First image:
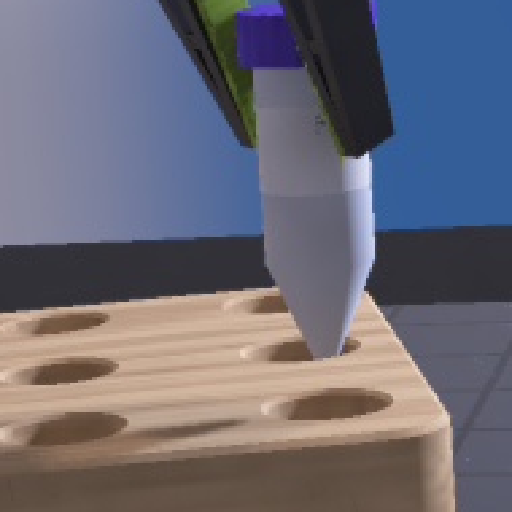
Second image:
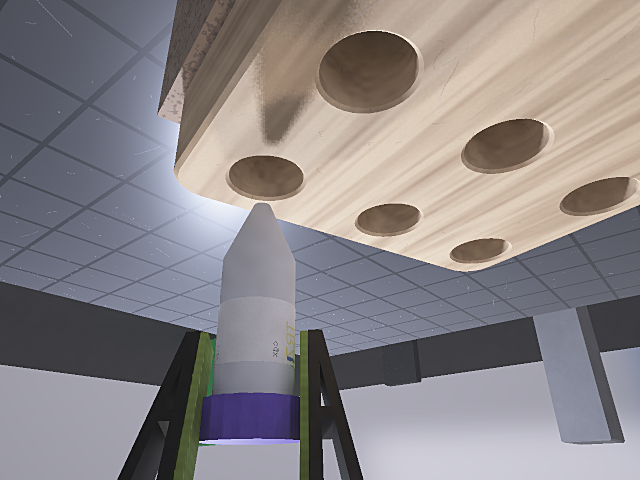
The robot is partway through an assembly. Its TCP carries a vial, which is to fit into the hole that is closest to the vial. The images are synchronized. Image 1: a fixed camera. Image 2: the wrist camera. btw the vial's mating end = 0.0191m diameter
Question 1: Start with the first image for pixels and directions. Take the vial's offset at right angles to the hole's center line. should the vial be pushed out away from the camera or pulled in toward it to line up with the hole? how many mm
pushed out away from the camera, 0.8 mm

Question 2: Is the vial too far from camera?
No
